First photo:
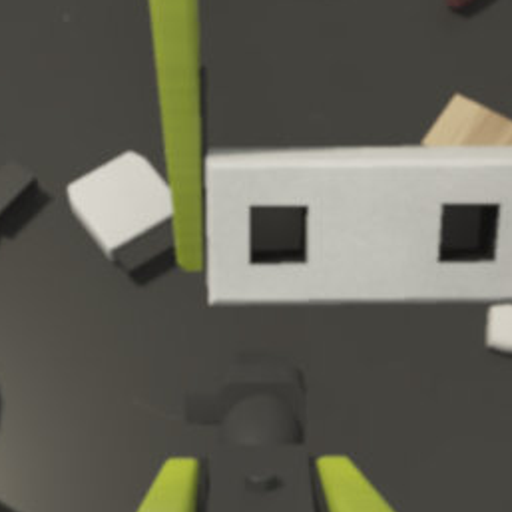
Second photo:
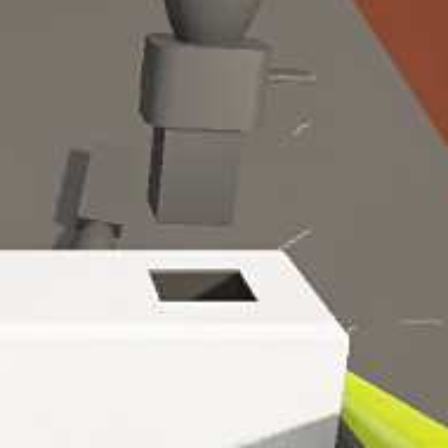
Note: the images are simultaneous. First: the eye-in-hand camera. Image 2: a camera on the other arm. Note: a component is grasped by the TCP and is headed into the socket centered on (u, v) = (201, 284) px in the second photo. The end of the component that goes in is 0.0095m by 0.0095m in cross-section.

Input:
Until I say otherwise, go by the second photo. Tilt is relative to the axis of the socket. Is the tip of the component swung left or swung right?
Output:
It's swung left.
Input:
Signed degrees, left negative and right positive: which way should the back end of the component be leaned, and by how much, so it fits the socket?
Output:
-2°
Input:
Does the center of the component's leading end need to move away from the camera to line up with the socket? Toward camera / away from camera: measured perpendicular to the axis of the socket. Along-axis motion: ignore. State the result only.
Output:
No
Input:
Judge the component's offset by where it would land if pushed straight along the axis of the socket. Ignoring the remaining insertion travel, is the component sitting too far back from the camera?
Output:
Yes.
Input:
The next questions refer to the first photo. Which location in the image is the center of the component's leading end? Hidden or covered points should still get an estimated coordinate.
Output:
(262, 374)
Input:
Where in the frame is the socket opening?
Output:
(278, 235)
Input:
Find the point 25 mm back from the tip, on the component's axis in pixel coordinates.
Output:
(262, 423)
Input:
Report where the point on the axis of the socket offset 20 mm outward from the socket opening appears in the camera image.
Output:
(284, 258)
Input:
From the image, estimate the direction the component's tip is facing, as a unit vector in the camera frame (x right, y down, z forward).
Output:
[0.03, -0.39, 0.92]
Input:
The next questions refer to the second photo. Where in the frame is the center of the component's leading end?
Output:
(187, 214)
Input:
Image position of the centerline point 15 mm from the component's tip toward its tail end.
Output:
(201, 97)
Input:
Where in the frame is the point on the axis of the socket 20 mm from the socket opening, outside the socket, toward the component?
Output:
(215, 97)
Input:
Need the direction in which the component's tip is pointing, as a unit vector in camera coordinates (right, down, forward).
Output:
[-0.04, 0.92, 0.39]
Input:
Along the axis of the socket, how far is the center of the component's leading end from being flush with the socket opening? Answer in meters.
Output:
0.000 m
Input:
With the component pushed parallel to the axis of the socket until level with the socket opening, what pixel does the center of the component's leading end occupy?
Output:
(187, 217)
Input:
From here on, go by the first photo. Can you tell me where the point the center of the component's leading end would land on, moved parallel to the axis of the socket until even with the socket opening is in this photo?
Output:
(262, 373)
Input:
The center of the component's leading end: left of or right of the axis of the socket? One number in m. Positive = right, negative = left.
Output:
-0.003
